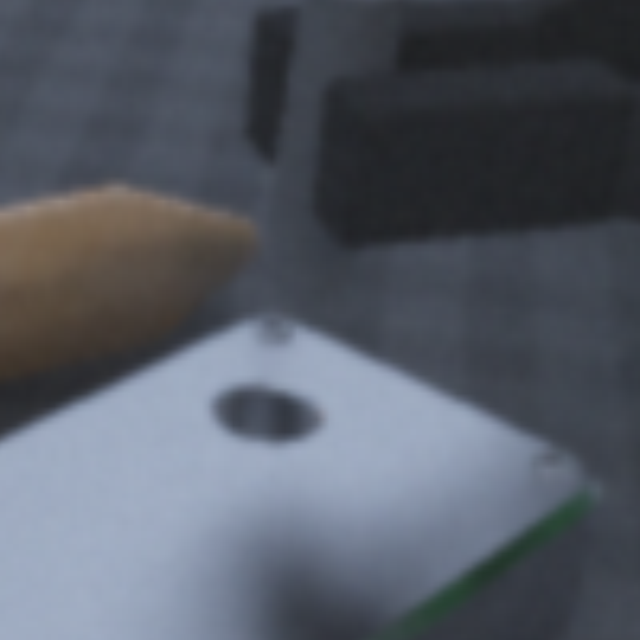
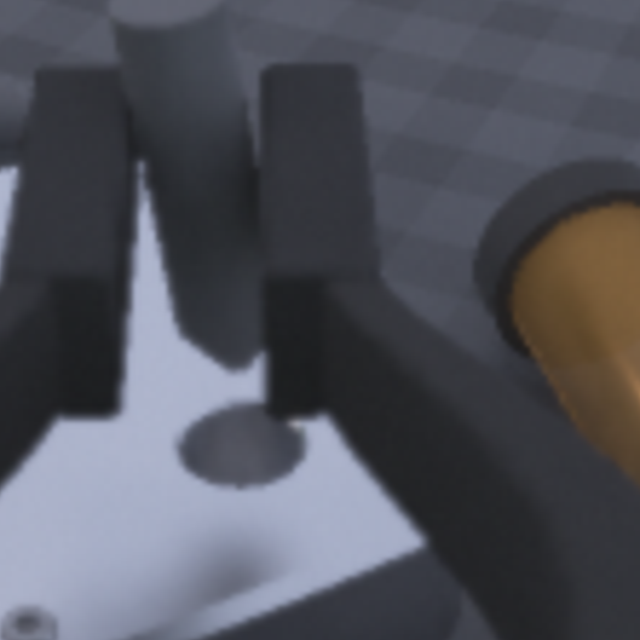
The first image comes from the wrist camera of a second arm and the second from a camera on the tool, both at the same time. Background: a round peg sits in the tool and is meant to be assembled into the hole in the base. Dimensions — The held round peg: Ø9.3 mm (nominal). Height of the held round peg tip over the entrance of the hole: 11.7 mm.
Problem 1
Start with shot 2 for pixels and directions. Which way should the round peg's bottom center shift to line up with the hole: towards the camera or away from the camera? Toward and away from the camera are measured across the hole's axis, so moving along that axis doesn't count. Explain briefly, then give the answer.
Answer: Shot 2: bottom at (238, 363), hole at (241, 443)
Shot 1: bottom at (298, 312), hole at (268, 412)
Let g be the gap along the axis, d the offset away from shot 2's camera, and s the offset to the right in shot 2
s ≈ -0.2 mm
In shot 2 it looks 7.1 mm out along the axis: 0.73 g + 0.68 d = 7.1
In shot 1 it looks 10.4 mm out along the axis: 0.86 g - 0.22 d + 0.47 s = 10.4
Solving: g = 11.7 mm, d = -2.1 mm
Answer: Away
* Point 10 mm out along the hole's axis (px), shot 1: (276, 328)
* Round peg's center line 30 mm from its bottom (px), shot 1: (344, 47)
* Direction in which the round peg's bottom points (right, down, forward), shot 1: [-0.11, 0.78, 0.61]
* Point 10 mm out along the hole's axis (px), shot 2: (239, 362)
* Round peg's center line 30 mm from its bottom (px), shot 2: (182, 76)
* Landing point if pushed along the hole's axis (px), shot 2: (240, 459)
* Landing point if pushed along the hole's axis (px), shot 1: (288, 410)

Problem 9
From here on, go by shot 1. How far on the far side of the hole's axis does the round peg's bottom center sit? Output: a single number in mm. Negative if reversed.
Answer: 0.8
